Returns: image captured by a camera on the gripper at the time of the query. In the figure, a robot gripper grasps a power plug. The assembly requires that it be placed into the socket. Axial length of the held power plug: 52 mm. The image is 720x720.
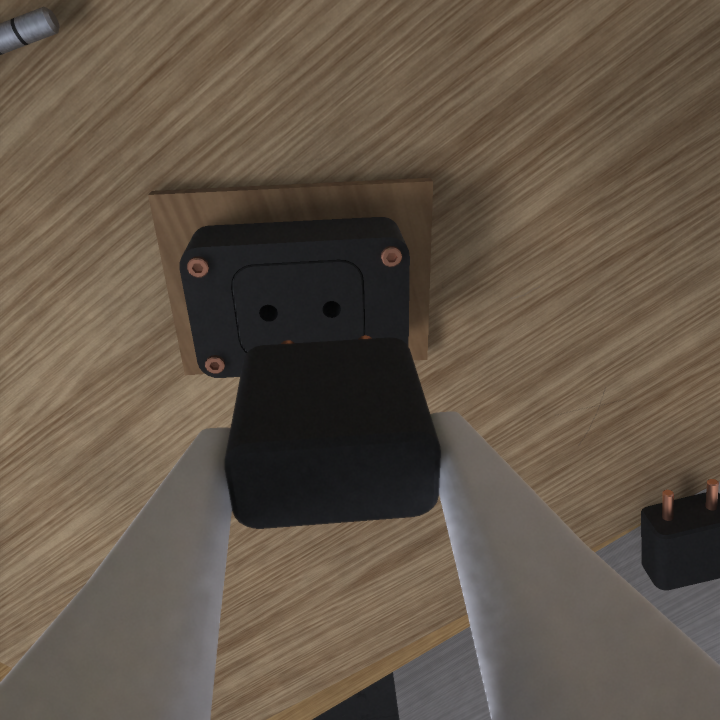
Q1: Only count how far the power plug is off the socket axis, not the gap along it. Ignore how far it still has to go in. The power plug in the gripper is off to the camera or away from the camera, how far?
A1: To the camera, 6 mm.
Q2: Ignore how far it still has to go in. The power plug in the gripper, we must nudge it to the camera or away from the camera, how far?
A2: Away from the camera, 6 mm.
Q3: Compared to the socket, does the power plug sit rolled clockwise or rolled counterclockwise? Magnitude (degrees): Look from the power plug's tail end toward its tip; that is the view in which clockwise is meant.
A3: 0.0°
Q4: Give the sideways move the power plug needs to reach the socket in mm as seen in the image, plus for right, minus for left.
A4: -7 mm
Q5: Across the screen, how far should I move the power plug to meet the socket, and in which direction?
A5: 7 mm to the left
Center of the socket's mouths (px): (300, 311)
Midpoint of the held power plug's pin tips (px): (326, 344)
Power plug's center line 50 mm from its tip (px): (335, 479)
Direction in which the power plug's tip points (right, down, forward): [-0.08, -0.49, 0.87]
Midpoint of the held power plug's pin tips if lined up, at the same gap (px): (299, 367)
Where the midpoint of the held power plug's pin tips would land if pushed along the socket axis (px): (323, 291)
